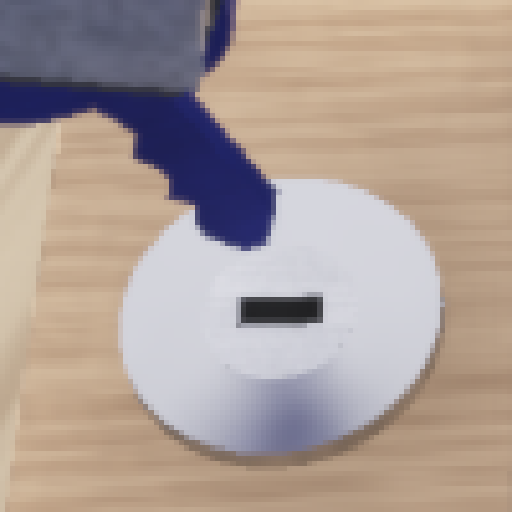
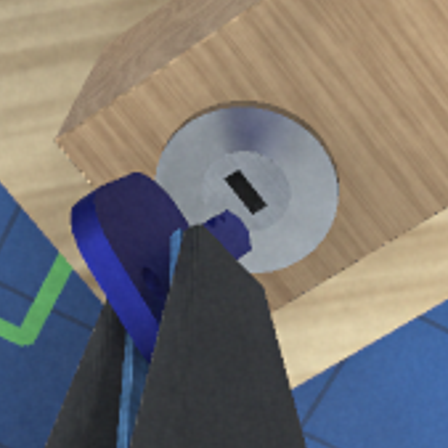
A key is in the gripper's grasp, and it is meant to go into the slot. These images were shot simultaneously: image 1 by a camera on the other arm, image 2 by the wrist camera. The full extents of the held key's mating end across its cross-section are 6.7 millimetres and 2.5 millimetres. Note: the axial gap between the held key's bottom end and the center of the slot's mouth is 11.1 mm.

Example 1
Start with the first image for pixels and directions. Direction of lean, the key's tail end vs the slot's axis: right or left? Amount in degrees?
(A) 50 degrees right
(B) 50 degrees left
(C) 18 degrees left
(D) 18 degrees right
C
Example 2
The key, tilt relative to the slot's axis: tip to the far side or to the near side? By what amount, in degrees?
near side, 8 degrees
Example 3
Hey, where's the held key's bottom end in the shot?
[257, 235]
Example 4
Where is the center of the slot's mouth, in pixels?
[280, 311]
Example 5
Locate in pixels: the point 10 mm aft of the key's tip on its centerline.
[191, 162]
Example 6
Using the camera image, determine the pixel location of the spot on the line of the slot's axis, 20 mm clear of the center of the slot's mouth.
[236, 168]
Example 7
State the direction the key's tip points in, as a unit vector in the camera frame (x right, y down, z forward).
[0.40, 0.55, 0.73]
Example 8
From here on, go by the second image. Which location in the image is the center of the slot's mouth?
[245, 192]
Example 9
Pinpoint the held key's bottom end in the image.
[237, 229]
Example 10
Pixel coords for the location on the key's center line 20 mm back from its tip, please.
[193, 257]
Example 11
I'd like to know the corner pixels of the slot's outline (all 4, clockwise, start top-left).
[223, 178], [238, 168], [267, 205], [252, 214]
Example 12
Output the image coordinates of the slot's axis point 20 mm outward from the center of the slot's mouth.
[230, 260]
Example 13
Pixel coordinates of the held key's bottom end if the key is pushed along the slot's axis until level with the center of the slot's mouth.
[245, 192]
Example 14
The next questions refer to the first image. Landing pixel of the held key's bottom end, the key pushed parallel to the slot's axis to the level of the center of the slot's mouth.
[280, 311]
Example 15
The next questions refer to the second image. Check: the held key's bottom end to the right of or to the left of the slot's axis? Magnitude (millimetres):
0.0 mm
